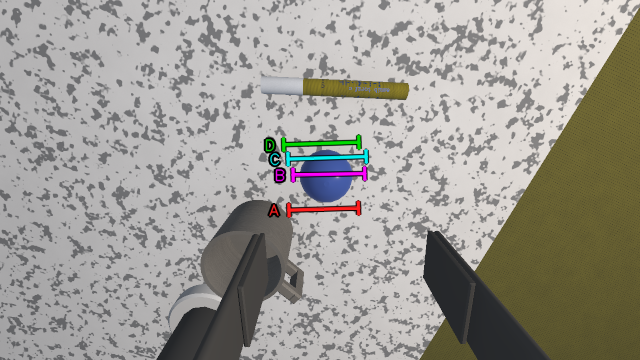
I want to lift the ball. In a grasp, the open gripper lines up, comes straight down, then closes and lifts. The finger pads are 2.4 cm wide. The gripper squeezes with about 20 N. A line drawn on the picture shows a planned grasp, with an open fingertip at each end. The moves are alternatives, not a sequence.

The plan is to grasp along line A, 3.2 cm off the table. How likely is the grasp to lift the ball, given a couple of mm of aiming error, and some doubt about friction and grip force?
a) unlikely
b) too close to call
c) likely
a

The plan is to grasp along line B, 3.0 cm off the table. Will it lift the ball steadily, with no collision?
Yes
